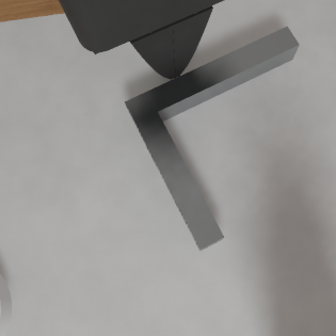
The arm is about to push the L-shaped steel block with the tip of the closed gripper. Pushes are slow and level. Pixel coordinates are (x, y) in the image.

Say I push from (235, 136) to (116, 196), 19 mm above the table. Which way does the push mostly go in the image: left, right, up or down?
left

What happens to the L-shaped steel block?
It slides, and turns clockwise by about 15° (seen from above).
